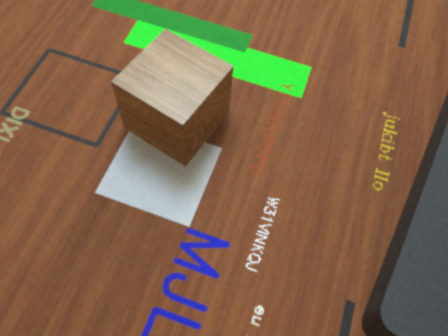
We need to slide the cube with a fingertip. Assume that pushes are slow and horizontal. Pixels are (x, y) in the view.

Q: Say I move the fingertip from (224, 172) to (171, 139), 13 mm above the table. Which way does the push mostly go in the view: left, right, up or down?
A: left

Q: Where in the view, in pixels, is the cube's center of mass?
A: (175, 98)

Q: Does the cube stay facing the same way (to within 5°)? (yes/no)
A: no
